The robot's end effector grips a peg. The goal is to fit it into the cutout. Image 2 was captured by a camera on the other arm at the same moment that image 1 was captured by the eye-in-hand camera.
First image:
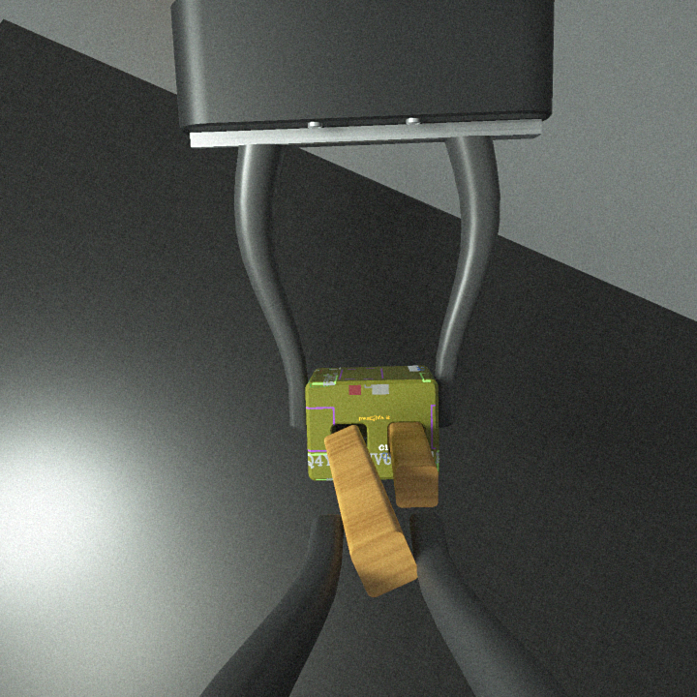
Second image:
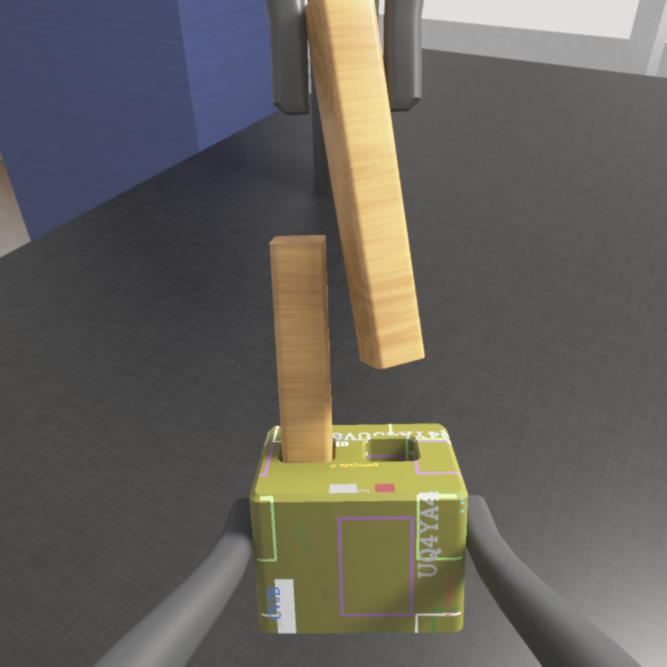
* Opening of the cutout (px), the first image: (349, 441)
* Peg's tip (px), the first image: (346, 446)
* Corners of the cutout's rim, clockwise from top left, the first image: (331, 424), (366, 423), (367, 457), (333, 458)
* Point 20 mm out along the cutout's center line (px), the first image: (348, 456)
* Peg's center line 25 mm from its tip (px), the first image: (355, 474)
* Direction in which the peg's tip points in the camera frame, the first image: [-0.11, -0.18, 0.98]
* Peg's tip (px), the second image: (391, 358)
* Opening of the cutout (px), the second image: (390, 448)
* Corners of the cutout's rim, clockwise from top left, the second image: (364, 437), (413, 436), (418, 460), (365, 460)
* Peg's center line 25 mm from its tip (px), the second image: (375, 252)
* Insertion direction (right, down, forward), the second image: [0.03, 0.96, 0.29]
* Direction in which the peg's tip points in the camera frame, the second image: [0.17, 0.96, 0.22]
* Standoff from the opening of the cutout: 25.8 mm
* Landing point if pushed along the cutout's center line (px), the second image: (392, 457)
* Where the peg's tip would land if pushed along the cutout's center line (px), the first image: (349, 428)
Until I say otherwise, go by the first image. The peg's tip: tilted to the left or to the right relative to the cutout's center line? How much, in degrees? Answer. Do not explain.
8 degrees left
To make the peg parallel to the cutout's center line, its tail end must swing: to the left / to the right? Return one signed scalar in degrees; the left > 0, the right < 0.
8
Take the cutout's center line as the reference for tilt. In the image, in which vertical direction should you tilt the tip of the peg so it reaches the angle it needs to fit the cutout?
Down
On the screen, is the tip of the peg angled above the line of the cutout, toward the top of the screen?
Yes
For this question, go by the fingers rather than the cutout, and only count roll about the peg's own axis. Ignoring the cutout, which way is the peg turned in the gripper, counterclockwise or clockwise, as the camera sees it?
It's turned counterclockwise in the gripper.
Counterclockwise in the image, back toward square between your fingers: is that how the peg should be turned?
No
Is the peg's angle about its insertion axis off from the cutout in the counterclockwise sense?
Yes.
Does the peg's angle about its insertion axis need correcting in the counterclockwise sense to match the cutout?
No.
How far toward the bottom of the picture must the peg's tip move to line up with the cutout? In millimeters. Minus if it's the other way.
4.9
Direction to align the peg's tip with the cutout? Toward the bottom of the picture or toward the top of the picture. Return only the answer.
Down
